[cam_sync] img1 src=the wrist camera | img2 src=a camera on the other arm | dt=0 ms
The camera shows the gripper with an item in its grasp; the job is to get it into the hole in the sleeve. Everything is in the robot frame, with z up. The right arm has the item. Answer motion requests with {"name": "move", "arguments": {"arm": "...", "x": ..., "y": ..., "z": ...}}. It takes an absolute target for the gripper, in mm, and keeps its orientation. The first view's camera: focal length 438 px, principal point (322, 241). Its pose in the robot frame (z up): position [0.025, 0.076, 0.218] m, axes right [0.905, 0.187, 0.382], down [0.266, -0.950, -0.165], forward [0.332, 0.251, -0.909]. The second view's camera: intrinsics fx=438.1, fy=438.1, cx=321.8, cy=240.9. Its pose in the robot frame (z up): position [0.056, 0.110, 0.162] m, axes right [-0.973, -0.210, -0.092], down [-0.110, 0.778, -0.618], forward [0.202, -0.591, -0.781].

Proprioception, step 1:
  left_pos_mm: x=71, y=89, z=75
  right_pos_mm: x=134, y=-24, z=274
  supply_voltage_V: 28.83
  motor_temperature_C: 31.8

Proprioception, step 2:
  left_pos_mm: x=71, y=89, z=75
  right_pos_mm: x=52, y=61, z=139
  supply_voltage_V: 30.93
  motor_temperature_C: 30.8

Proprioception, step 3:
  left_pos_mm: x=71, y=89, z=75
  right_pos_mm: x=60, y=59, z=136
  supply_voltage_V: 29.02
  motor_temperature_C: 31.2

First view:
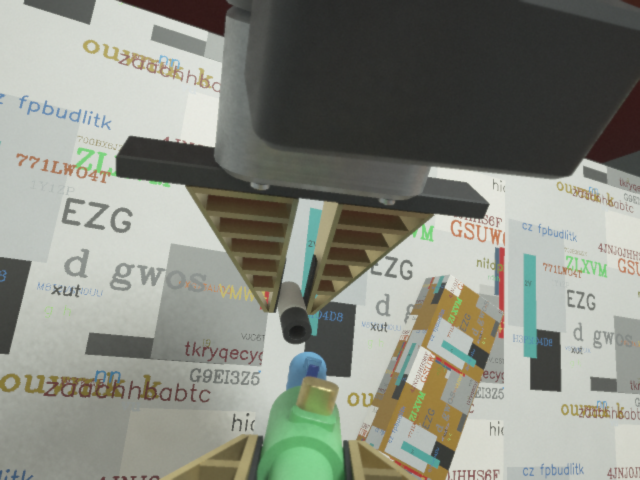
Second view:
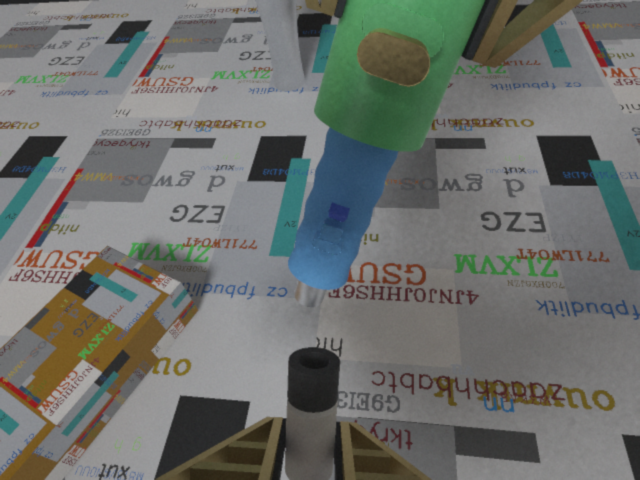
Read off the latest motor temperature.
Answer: 31.2 C
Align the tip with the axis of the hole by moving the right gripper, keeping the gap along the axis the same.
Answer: {"name": "move", "arguments": {"arm": "right", "x": 58, "y": 60, "z": 136}}
